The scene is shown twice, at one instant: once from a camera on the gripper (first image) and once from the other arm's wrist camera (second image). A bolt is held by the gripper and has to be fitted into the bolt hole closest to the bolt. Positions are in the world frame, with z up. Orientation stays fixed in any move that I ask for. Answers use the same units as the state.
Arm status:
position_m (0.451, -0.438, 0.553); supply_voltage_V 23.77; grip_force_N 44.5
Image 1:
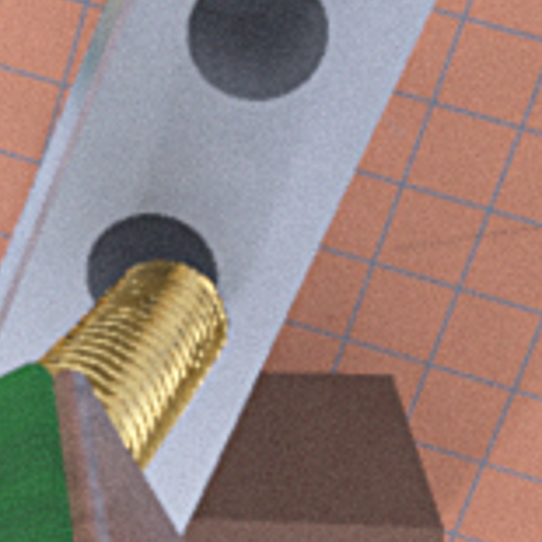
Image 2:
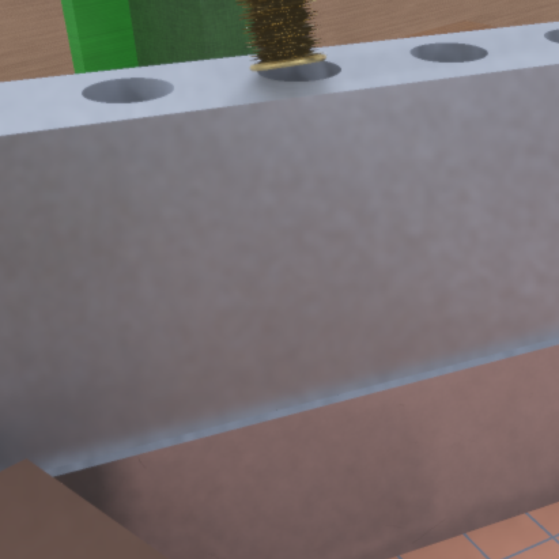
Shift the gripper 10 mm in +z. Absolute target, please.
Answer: (0.451, -0.438, 0.563)

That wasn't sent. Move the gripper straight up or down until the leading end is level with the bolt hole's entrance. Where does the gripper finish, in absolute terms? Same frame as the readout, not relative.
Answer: (0.451, -0.438, 0.551)
